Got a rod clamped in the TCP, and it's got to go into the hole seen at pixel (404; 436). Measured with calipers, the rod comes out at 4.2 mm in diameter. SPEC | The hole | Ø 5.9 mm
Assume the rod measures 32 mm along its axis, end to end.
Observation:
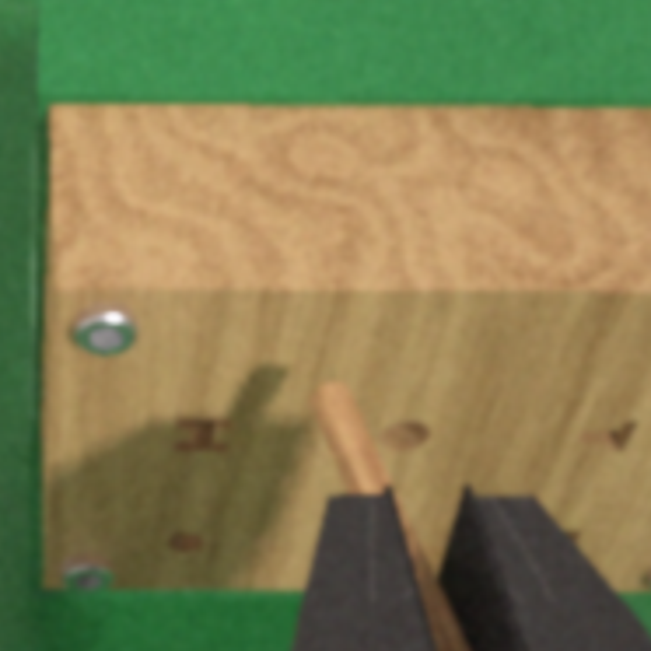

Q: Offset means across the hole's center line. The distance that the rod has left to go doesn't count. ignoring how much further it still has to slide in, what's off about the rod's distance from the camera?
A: it's too close
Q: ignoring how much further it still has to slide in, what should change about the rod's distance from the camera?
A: make it farther
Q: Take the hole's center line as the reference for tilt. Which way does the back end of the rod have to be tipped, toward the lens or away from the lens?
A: Toward the lens
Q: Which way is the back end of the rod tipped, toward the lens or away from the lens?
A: Away from the lens
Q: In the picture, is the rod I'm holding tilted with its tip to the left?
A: Yes
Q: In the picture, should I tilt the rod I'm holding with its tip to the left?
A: No
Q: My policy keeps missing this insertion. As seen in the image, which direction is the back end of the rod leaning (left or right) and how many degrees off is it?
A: Right, 10.9 degrees
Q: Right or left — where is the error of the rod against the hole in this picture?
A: Left
